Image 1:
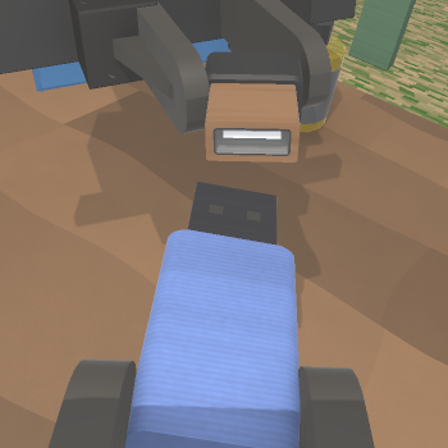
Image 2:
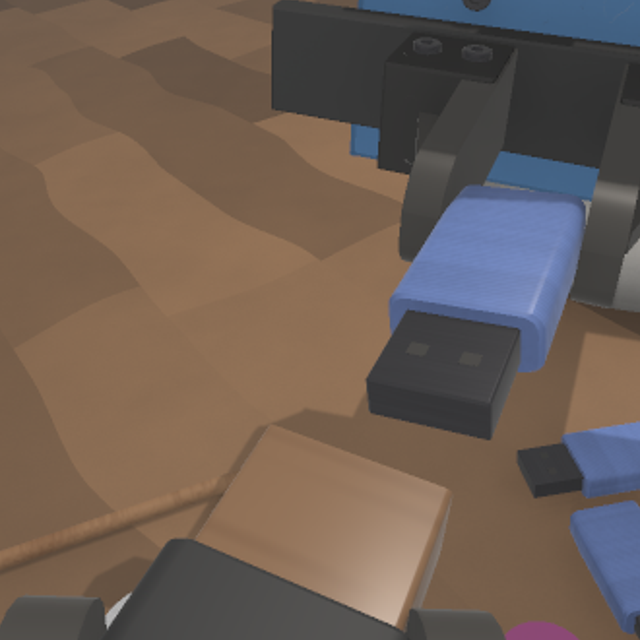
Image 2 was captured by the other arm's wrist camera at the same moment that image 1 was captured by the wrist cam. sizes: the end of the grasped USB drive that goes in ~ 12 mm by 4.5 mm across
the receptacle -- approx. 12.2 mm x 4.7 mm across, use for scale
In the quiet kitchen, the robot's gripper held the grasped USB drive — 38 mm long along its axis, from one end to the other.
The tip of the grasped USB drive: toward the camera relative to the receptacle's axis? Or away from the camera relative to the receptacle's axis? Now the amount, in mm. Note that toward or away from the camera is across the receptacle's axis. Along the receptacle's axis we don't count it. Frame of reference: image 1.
away, 1.5 mm
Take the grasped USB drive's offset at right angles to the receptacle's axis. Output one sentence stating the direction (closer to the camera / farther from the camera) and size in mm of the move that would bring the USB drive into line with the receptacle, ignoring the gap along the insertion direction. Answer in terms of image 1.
Move it 1.5 mm closer to the camera.
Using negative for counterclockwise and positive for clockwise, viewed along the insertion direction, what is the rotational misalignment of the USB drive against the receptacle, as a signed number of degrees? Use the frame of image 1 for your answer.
+10°
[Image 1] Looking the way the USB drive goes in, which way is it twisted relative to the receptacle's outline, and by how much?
Clockwise, 10°
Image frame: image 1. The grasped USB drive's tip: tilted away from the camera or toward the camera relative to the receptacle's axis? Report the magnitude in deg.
away, 1 degree
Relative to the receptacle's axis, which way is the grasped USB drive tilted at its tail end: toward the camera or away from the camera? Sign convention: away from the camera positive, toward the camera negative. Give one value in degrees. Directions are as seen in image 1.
-1
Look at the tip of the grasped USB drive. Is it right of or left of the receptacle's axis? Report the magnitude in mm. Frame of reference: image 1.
left, 2.5 mm
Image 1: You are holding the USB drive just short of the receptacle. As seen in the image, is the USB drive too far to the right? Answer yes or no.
No
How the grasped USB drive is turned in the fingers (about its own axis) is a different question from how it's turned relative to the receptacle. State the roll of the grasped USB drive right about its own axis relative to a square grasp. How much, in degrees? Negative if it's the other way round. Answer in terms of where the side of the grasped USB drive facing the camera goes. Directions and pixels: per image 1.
+8
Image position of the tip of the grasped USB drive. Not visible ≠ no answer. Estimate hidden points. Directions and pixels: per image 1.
[234, 199]
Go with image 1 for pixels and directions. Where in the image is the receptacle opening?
[252, 142]
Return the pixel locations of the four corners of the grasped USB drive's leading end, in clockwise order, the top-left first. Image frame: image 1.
[196, 180], [277, 194], [270, 217], [192, 203]
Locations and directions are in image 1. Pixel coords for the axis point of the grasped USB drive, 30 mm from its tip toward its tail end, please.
[217, 381]
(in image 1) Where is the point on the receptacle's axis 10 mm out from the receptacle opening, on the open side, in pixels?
[251, 178]
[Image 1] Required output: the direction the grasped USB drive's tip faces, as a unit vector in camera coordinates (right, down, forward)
[0.05, -0.52, 0.85]
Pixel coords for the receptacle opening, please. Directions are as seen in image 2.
[353, 490]
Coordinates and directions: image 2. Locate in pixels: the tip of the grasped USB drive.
[426, 410]
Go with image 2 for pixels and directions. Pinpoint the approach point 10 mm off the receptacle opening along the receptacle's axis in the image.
[392, 411]
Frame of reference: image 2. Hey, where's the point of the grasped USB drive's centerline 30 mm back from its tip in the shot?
[505, 247]
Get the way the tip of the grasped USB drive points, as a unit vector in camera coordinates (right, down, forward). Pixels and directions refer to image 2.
[-0.44, 0.48, -0.76]
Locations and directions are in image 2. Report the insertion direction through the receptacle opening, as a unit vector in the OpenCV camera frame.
[-0.41, 0.47, -0.78]
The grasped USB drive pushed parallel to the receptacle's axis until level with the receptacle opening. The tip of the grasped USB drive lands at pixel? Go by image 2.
[380, 513]
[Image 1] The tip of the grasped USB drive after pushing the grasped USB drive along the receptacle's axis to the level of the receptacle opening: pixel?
[237, 149]
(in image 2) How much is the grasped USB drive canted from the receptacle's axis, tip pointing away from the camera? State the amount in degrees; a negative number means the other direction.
+1
